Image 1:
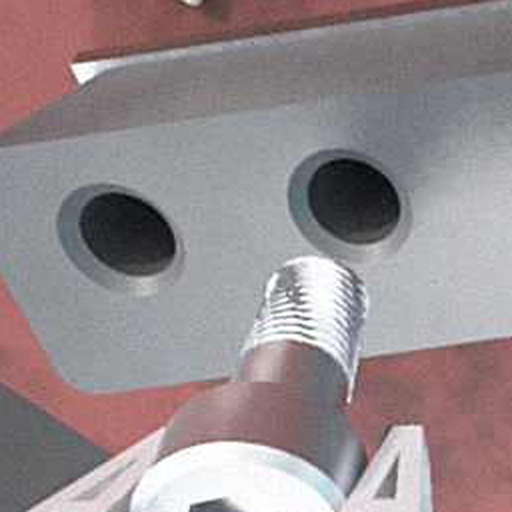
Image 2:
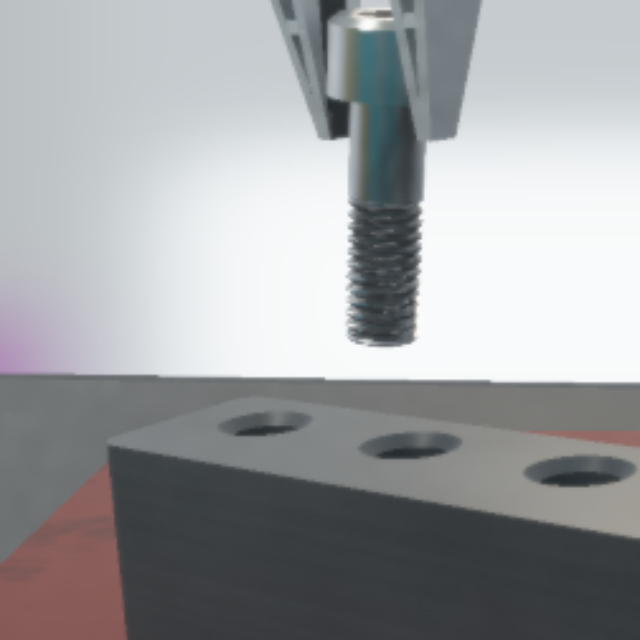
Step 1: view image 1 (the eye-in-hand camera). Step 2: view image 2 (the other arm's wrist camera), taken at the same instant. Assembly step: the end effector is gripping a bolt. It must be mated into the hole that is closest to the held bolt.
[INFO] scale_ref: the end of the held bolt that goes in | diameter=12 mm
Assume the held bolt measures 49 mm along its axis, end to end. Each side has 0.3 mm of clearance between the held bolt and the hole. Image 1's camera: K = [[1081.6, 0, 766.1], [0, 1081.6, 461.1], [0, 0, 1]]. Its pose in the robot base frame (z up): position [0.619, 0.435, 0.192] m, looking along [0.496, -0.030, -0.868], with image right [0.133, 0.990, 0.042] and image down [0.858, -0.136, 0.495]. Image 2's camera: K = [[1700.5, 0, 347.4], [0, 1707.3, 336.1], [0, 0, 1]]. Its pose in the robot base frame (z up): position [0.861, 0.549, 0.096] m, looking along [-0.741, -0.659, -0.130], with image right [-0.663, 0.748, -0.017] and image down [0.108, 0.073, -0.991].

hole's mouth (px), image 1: [350, 208]
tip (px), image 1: [321, 297]
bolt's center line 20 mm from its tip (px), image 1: [295, 375]
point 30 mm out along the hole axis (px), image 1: [281, 306]
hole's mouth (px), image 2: [410, 445]
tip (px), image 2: [381, 337]
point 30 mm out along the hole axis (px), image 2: [397, 258]
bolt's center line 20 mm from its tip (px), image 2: [385, 210]
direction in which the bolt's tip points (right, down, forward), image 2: [-0.02, 0.96, 0.30]
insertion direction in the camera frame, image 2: [0.07, 0.98, 0.19]
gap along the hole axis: 18.4 mm
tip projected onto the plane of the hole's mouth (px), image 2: [389, 451]
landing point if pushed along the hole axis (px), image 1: [358, 239]
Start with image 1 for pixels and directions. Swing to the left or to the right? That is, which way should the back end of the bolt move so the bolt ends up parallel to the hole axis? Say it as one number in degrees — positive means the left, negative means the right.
+8
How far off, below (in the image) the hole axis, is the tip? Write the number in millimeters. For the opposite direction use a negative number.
+4.6
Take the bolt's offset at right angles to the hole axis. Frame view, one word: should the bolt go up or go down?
up
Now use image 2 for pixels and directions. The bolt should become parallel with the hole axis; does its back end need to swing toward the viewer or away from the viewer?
away
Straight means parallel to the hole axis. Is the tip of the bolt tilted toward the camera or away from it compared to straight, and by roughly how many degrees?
Away from the camera, 6°
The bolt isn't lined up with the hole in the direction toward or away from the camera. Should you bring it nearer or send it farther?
Farther
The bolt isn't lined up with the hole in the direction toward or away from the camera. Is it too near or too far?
Too near
